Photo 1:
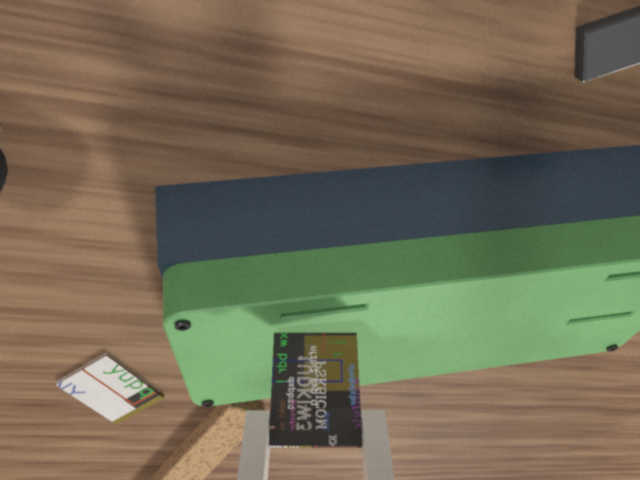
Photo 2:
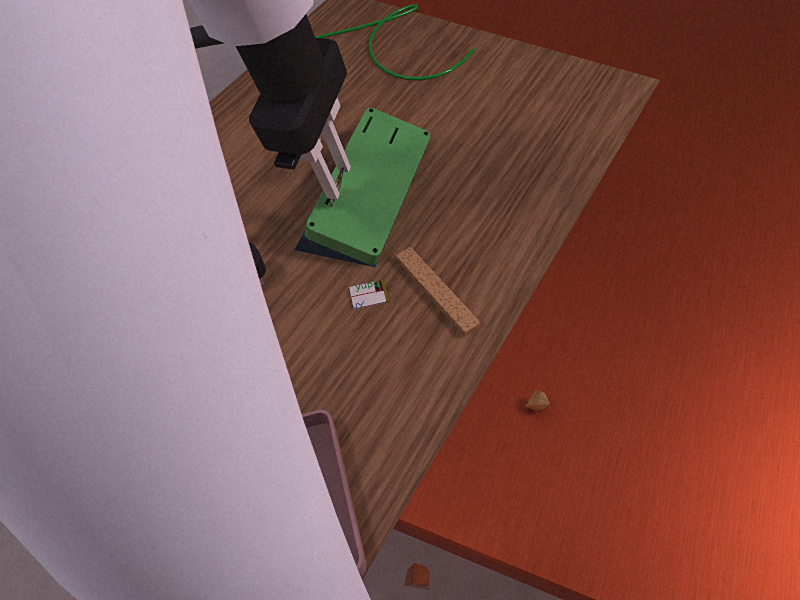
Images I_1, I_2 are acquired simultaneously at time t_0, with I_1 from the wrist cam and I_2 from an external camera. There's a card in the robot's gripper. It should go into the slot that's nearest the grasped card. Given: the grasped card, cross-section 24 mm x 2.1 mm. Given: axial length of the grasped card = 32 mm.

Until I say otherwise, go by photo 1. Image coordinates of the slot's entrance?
(324, 311)

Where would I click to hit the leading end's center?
(315, 333)

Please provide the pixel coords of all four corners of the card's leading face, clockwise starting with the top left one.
(273, 332), (356, 332), (356, 335), (274, 335)

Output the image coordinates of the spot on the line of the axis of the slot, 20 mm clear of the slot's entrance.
(337, 377)

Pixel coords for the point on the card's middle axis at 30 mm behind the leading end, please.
(315, 439)

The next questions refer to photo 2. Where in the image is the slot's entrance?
(331, 194)

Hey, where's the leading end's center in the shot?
(335, 196)

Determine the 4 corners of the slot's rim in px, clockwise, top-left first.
(334, 184), (337, 185), (327, 204), (325, 203)

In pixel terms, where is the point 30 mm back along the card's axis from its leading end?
(338, 179)

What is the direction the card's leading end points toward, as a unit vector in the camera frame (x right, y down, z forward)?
[-0.18, 0.35, 0.92]

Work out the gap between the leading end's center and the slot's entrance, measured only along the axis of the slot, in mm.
4.3 mm

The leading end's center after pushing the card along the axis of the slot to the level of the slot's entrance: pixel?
(334, 199)

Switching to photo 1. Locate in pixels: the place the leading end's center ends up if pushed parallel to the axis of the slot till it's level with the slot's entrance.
(313, 320)

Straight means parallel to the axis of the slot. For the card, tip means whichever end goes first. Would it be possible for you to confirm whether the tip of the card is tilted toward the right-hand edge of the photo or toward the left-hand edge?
It is tilted toward the right-hand edge.

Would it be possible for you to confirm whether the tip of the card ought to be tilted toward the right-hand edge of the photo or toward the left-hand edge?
It ought to be tilted toward the left-hand edge.

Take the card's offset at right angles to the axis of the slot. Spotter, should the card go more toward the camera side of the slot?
Yes

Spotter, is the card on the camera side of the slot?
No

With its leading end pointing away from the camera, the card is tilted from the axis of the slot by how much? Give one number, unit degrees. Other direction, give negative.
1

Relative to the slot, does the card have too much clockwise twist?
No.

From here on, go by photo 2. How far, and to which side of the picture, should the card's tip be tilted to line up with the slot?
2° to the left

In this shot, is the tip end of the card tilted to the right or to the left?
It's tilted to the right.
